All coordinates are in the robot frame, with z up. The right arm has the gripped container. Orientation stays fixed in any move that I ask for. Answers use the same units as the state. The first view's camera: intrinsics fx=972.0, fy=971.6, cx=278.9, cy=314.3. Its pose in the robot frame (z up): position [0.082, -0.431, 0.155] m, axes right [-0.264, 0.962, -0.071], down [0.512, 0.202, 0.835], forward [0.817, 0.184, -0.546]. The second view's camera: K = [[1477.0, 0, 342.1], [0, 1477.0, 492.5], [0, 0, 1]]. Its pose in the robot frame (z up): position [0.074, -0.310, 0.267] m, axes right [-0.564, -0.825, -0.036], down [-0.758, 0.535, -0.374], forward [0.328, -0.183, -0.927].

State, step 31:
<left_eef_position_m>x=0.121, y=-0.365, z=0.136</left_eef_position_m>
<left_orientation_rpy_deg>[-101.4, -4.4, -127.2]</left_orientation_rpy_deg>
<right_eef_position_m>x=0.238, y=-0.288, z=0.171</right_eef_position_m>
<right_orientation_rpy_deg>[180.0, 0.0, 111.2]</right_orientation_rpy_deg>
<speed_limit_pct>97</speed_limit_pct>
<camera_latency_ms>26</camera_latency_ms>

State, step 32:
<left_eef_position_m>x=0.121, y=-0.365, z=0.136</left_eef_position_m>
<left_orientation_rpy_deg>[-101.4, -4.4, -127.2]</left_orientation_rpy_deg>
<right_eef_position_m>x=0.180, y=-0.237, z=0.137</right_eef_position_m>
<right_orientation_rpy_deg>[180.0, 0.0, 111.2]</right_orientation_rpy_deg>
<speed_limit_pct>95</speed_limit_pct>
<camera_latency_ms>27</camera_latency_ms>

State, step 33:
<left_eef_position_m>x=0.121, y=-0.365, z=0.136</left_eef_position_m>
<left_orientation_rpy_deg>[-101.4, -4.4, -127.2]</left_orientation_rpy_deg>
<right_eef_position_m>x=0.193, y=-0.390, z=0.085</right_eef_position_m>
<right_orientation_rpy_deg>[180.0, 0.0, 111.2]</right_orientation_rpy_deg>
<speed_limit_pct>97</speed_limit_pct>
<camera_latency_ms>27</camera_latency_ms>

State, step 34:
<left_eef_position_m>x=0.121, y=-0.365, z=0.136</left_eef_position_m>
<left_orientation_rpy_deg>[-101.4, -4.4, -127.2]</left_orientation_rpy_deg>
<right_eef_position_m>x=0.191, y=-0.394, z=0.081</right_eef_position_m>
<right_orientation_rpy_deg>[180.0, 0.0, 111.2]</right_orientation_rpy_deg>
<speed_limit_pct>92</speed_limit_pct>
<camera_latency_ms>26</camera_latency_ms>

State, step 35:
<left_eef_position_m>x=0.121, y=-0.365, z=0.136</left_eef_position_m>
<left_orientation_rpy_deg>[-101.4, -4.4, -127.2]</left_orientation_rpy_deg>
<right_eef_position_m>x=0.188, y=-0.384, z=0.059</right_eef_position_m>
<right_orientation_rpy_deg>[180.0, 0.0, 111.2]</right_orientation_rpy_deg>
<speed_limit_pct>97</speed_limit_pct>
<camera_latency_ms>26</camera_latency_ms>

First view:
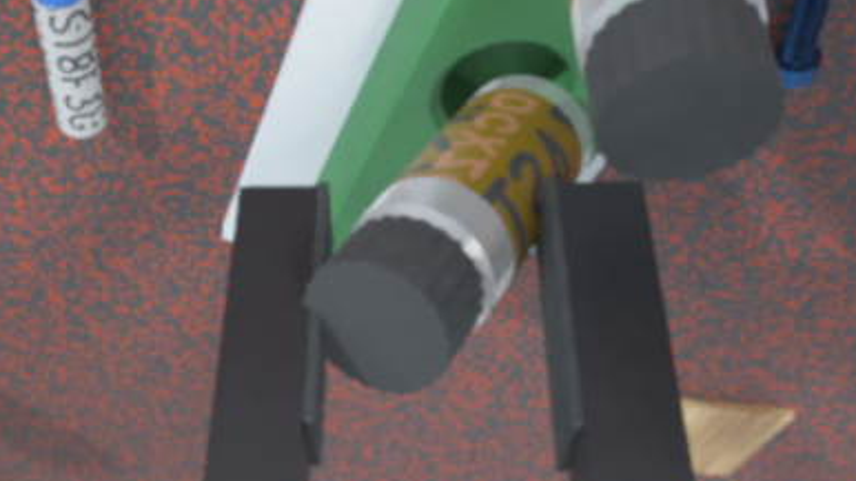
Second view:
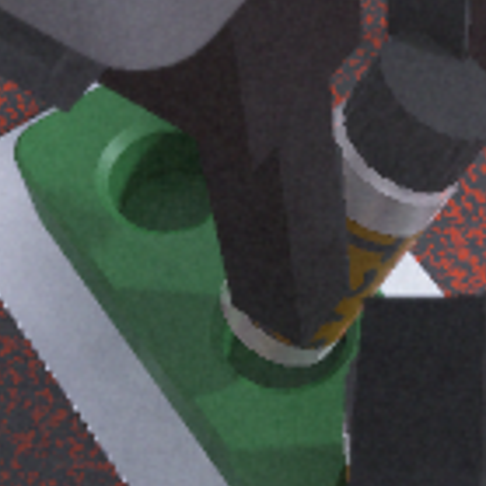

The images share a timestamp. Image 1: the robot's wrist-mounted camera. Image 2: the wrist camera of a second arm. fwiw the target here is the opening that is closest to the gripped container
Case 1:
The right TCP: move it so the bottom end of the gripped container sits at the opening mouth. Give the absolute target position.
x=0.190, y=-0.387, z=0.050
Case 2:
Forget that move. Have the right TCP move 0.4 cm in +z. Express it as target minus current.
x=0.000, y=0.000, z=0.004
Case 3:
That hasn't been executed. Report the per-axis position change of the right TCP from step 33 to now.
x=-0.005, y=0.006, z=-0.026
